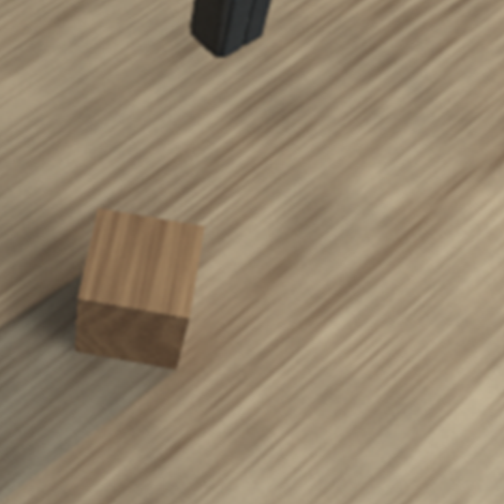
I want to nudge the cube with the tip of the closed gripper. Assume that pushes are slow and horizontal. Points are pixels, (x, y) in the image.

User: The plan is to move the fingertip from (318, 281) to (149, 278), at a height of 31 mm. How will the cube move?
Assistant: It slides along with almost no turn.
